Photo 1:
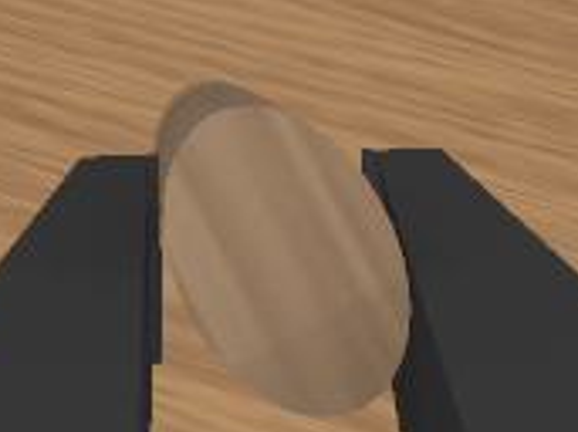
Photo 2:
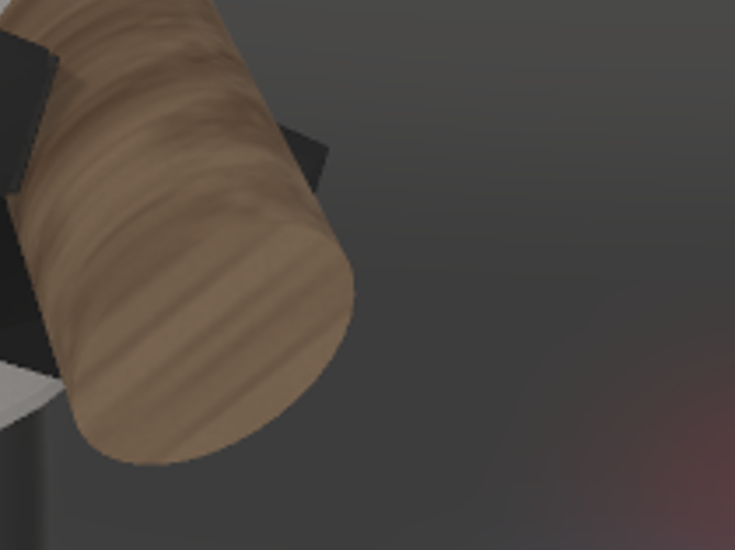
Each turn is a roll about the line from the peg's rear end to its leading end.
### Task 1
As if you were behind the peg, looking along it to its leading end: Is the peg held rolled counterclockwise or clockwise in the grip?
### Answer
Counterclockwise
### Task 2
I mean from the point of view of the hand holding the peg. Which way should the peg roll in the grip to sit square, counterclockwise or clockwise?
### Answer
Clockwise
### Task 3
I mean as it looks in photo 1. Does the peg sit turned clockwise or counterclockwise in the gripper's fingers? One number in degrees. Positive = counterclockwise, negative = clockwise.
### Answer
27
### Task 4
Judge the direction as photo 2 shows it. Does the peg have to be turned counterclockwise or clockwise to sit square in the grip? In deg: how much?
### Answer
Counterclockwise, 27°
